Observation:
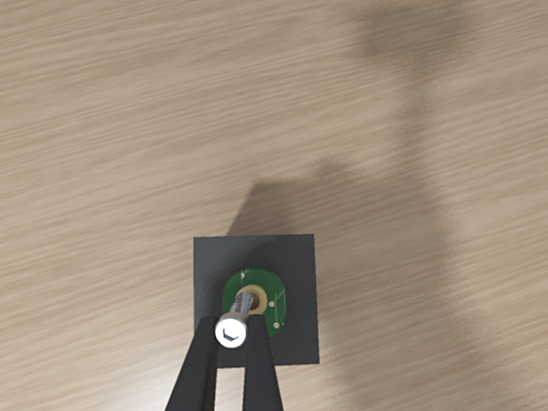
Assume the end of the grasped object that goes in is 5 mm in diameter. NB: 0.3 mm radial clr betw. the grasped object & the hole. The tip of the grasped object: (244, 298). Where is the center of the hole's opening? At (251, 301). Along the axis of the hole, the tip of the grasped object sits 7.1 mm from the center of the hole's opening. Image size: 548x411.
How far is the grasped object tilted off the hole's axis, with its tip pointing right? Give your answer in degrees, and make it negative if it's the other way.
5

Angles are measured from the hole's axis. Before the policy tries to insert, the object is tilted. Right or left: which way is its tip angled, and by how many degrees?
Right, 5 degrees

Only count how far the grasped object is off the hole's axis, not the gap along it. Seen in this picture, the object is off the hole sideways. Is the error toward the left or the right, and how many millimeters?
Toward the left, 1.7 mm

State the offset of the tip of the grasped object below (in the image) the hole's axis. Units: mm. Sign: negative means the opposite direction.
-1.4

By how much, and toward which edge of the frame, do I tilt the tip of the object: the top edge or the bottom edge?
16° toward the bottom edge

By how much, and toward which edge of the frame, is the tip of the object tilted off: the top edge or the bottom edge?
16° toward the top edge

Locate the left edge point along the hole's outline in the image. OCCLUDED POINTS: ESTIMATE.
(242, 301)

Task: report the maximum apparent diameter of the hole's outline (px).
18 px

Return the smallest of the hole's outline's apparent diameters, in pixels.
18 px

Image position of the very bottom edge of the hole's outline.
(251, 310)

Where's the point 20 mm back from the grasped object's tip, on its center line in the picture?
(233, 326)

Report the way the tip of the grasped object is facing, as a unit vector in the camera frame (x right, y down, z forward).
[0.03, -0.16, 0.99]

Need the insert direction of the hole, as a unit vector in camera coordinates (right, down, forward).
[-0.05, 0.12, 0.99]

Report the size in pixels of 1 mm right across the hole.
3.1

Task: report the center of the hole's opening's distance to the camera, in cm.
11.7 cm

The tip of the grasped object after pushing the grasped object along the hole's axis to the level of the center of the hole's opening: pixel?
(245, 297)
